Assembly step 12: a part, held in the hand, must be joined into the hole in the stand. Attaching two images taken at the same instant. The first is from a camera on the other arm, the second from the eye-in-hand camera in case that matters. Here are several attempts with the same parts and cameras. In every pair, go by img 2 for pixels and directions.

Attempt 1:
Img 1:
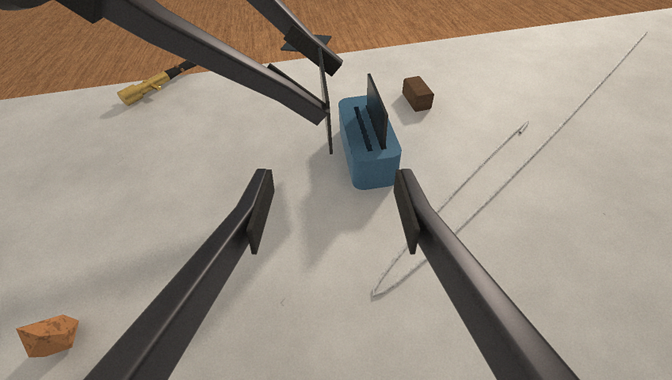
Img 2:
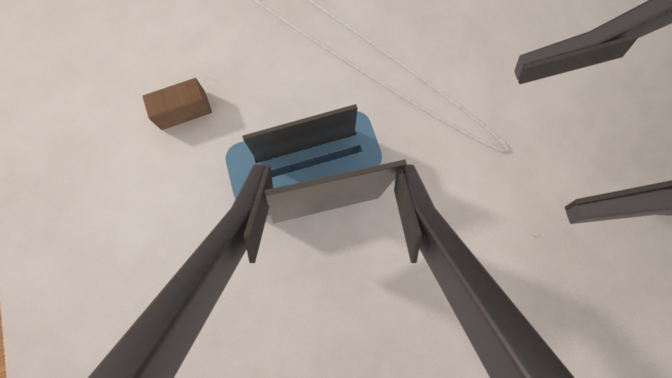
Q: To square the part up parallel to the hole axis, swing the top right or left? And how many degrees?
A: left, 7.1°
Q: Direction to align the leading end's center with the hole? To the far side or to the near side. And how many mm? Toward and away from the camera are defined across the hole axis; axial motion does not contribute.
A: far side, 24 mm
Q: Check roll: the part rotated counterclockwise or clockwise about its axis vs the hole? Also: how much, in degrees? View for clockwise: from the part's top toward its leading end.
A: clockwise, 1.8°
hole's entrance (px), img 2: (310, 162)
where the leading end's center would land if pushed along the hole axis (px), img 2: (326, 210)

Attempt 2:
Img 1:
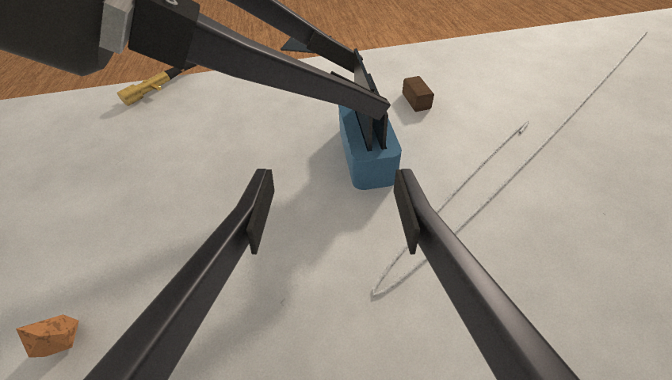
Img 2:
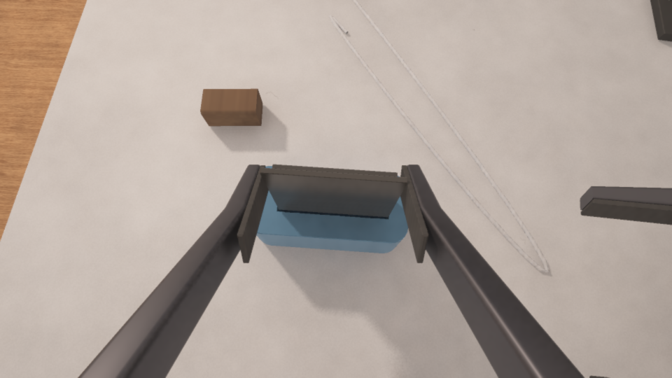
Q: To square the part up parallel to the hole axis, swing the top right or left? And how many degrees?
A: 0.0°
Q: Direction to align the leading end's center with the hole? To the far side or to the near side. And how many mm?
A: 0 mm
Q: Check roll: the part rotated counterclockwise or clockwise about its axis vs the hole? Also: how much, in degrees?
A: 0.0°
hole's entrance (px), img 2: (333, 211)
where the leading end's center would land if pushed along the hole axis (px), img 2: (333, 211)

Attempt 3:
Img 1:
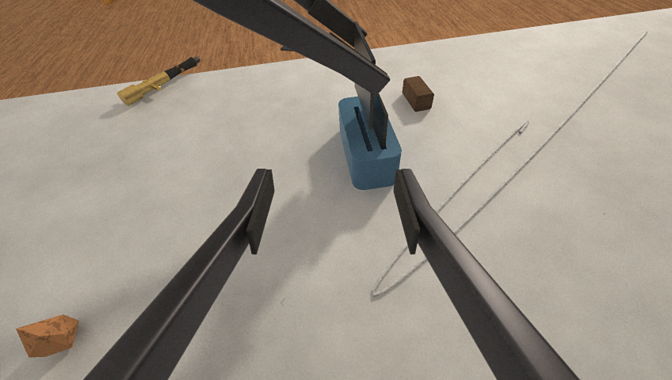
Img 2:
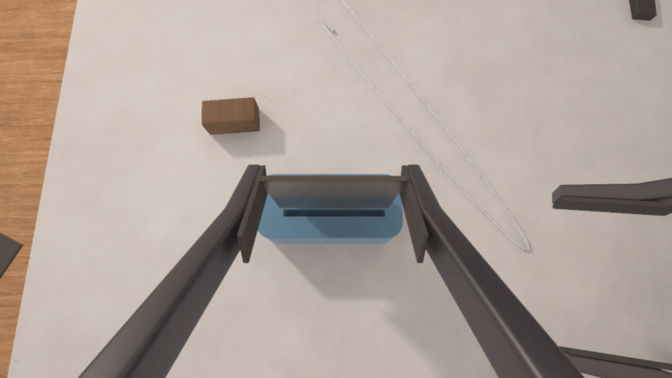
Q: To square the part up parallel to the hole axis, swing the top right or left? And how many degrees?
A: 0.0°
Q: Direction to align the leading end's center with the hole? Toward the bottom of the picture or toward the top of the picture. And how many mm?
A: 0 mm
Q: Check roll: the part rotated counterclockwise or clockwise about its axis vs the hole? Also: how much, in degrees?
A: 0.0°
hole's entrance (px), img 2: (334, 212)
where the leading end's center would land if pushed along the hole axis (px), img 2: (334, 212)

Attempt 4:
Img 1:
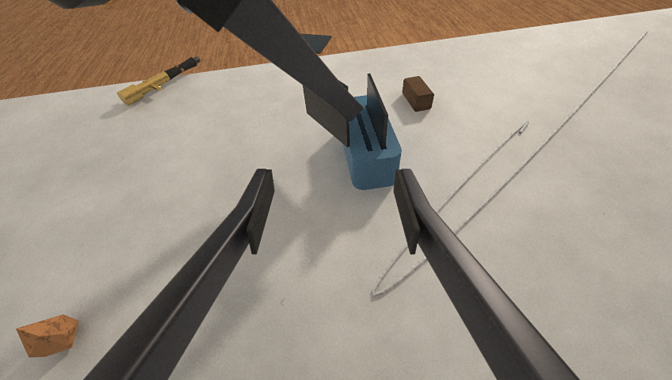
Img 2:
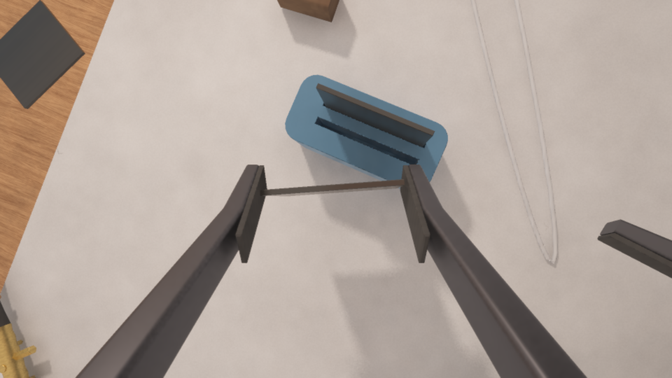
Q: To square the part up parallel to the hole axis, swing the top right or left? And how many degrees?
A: 0.0°
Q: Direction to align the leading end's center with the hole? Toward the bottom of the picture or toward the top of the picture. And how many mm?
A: up, 22 mm
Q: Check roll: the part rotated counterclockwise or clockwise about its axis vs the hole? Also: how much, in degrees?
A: counterclockwise, 27.9°
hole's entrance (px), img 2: (366, 141)
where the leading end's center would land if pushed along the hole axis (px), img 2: (342, 190)

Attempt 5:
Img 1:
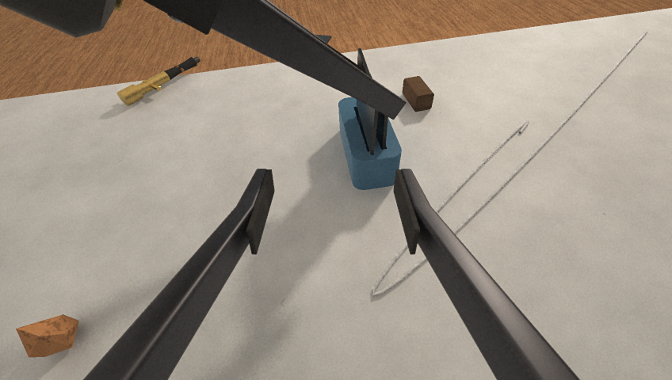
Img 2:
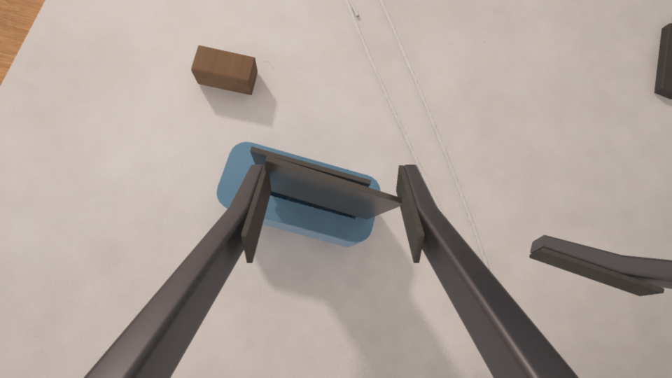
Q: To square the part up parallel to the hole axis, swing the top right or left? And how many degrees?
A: left, 6.3°
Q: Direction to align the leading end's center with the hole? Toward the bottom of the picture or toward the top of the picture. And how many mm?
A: up, 1 mm
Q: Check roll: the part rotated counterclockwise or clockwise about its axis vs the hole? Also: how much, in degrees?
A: counterclockwise, 0.1°
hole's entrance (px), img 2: (303, 200)
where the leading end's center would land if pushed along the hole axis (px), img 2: (316, 203)

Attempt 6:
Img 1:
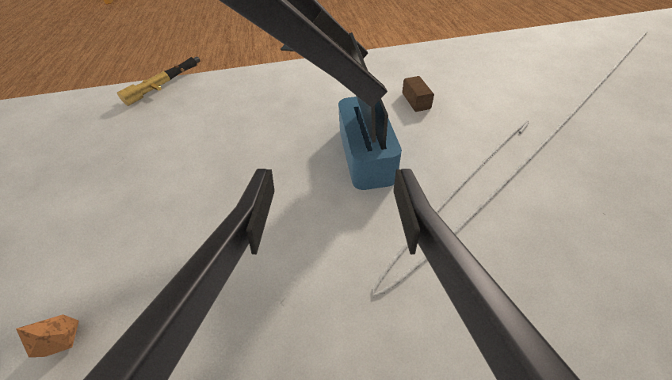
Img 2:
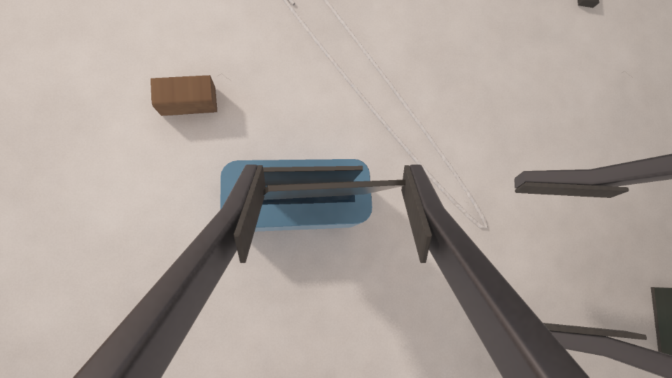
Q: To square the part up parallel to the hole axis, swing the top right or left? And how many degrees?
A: left, 8.6°
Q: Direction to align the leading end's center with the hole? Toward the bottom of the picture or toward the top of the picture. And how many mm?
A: 0 mm
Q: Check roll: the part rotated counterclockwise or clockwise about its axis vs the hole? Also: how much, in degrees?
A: counterclockwise, 2.4°
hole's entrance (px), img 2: (303, 199)
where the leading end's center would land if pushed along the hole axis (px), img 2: (311, 199)
